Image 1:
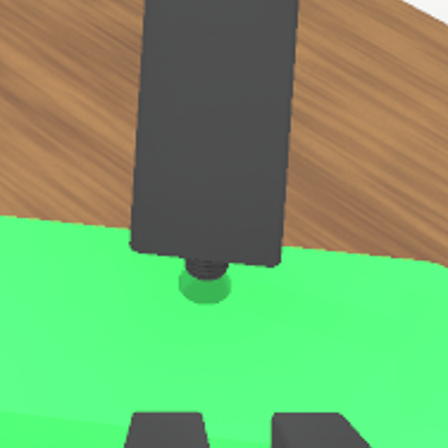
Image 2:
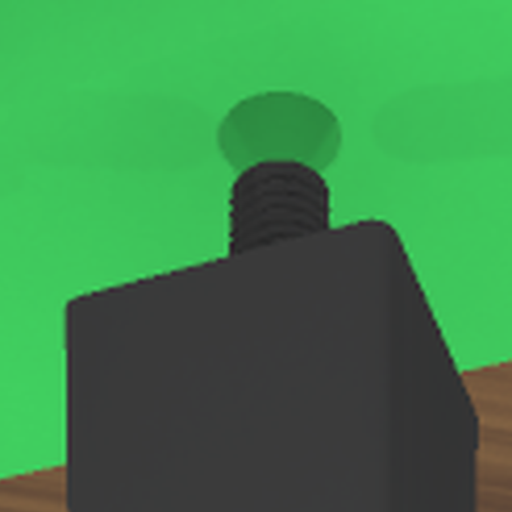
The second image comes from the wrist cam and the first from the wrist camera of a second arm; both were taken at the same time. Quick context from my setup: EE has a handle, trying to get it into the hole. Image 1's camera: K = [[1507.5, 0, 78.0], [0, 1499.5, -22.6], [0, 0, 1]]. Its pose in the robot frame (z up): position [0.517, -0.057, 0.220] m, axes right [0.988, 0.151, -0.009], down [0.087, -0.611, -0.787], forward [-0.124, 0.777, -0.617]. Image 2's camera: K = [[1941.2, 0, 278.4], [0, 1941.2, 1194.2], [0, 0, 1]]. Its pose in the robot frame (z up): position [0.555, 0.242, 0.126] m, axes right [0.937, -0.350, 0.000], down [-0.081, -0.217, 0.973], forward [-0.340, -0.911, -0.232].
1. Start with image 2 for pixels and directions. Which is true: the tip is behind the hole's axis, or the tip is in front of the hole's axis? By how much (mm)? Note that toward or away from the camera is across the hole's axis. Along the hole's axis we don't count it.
0.0 mm

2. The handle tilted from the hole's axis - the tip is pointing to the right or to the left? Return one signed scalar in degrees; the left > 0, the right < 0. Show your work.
Tip at (279, 194)
20 mm back along its center line: (280, 421)
If it were straight, that would be at (280, 421)
The difference has a component of 0.0 px to the right
At about 13.32 px/mm, that's 0.0 / 13.32 = 0.0 mm
Its tail end leans asin(0.0 / 20) = 0° that way
Answer: 0

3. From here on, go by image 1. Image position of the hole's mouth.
(205, 283)

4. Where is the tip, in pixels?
(206, 265)

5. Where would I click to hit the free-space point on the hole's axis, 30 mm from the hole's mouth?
(212, 164)

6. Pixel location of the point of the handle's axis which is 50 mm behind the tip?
(220, 51)

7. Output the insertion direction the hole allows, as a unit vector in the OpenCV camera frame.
[0.01, 0.79, 0.62]

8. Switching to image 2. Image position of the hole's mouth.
(279, 141)

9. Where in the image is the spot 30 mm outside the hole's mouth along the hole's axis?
(280, 482)

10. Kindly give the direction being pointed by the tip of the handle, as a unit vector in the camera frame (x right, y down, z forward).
[0.00, -0.97, 0.23]

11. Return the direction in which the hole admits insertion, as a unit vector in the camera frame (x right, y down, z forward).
[0.00, -0.97, 0.23]

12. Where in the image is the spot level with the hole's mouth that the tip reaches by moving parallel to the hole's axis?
(279, 141)

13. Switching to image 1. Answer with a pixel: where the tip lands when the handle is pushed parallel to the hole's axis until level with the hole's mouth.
(205, 283)

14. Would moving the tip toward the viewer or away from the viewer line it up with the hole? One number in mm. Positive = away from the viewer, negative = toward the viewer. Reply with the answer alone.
0.0
